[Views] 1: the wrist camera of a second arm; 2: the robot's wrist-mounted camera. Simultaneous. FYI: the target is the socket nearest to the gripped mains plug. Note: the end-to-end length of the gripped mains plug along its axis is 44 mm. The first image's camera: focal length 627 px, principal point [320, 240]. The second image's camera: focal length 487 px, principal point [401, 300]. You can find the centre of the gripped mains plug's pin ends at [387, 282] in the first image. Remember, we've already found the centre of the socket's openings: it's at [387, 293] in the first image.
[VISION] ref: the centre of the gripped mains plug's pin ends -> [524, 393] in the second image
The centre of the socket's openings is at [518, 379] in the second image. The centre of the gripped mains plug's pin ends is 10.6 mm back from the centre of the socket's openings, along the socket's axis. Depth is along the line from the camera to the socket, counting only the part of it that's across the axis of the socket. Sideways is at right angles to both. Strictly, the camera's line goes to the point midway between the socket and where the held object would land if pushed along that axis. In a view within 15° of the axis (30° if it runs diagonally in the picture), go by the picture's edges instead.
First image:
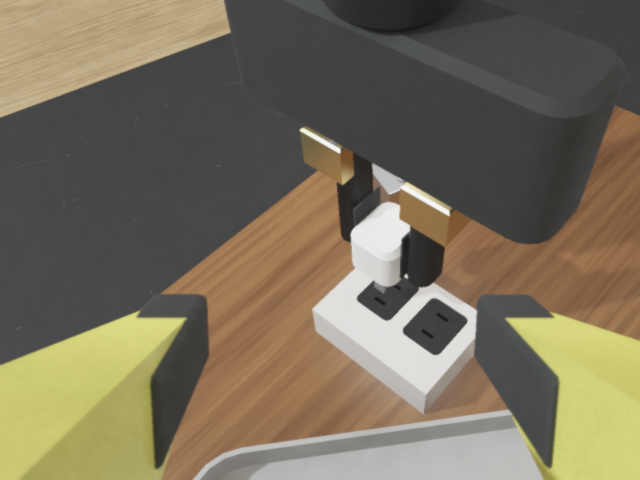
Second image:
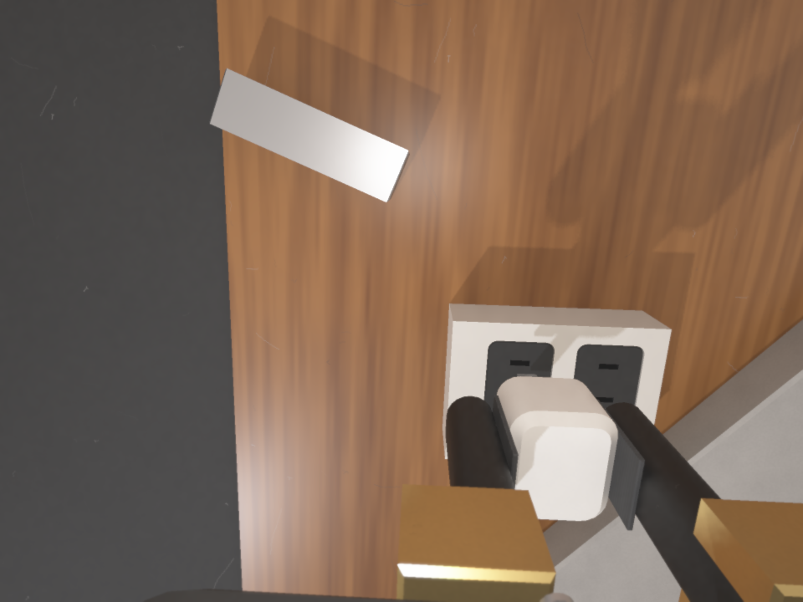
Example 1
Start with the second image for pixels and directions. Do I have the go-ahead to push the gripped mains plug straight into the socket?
Yes. It's lined up and straight, so guide it straight in.

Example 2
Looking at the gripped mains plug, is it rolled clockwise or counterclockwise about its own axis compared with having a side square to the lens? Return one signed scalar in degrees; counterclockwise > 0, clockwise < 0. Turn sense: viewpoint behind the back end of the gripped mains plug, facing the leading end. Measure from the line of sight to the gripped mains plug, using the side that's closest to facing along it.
-28

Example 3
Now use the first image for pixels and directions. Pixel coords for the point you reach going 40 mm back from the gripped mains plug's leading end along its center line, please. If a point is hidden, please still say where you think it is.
[388, 233]

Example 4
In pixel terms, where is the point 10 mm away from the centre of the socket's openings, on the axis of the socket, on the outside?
[387, 282]

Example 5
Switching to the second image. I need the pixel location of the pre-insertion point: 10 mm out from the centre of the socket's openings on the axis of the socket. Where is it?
[524, 392]

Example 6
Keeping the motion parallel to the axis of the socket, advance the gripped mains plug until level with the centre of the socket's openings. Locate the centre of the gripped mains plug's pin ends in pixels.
[518, 380]

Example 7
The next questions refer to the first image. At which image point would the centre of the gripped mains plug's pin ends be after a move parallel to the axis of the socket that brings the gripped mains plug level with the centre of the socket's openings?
[387, 293]
